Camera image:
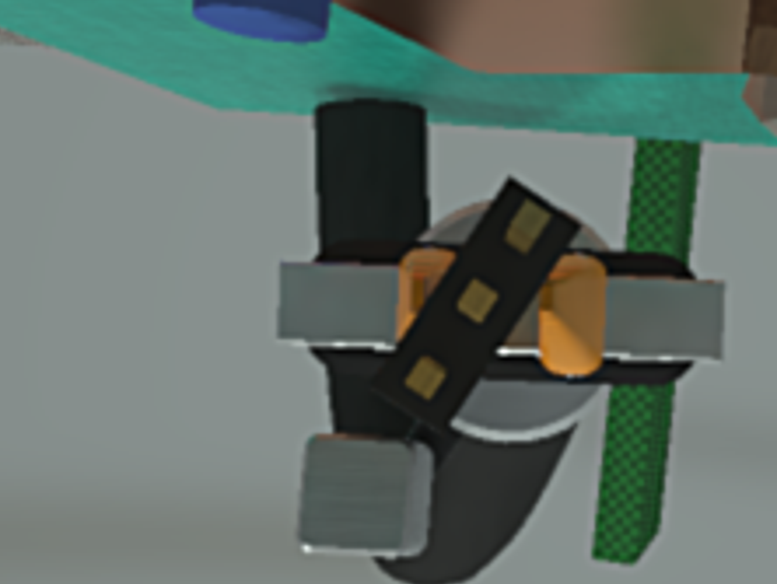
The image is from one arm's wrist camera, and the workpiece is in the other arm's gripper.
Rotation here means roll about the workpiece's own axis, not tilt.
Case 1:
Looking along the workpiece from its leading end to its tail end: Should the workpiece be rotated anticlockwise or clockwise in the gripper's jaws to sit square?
anticlockwise
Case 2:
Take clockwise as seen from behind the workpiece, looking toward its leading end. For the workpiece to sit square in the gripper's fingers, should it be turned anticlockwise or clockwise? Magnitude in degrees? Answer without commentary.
clockwise, 31°
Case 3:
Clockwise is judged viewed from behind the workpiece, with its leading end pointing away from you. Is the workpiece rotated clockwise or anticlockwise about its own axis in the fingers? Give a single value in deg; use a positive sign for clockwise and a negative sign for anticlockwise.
-31
